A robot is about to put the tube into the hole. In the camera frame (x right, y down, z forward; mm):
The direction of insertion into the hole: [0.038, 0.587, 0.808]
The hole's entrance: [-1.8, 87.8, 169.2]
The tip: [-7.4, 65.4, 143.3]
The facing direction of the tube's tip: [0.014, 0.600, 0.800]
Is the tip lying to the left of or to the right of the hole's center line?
Left
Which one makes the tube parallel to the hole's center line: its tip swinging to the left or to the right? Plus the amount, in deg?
1 degree right
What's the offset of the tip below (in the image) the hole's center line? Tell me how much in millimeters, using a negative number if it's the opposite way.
-2.9
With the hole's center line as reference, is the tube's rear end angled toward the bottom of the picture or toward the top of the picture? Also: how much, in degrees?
1 degree up
